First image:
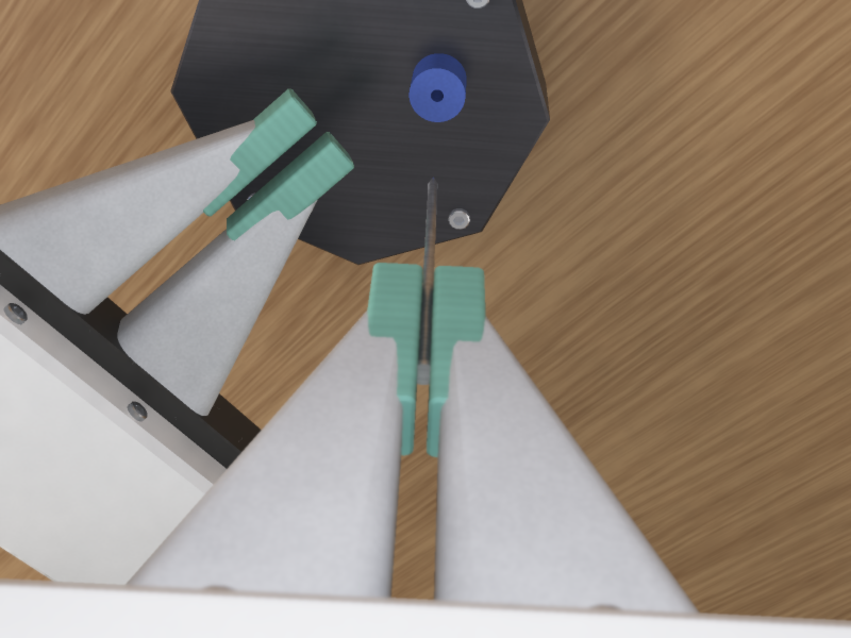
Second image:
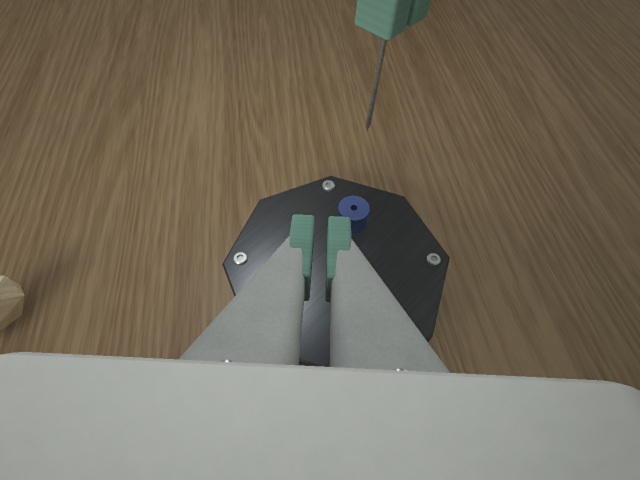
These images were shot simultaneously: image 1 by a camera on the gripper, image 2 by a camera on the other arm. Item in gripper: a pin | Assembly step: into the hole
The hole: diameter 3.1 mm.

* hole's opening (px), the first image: (437, 95)
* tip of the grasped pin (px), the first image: (433, 177)
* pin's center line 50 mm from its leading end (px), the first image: (425, 333)
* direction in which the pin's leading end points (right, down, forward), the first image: [0.03, -0.61, 0.79]
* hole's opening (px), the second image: (354, 207)
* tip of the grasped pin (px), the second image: (366, 130)
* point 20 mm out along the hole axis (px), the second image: (358, 176)
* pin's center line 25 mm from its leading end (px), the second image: (379, 62)
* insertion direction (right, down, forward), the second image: [-0.01, 0.55, 0.84]
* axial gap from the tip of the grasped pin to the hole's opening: 42 mm
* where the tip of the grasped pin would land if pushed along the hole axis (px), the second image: (356, 205)
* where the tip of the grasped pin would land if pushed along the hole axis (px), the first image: (443, 96)
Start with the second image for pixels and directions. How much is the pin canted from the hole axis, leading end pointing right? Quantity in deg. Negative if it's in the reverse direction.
-2
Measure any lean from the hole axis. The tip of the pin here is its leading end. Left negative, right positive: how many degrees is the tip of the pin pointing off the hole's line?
-2°
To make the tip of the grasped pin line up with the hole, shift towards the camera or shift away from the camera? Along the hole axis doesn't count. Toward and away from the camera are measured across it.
towards
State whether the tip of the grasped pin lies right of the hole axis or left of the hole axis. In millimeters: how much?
right, 1 mm
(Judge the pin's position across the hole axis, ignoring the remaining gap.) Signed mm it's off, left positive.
-1 mm
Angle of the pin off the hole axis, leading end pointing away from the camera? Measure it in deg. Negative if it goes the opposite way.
-1
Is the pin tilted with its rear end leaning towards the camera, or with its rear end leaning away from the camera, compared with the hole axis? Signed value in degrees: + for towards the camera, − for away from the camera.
-1
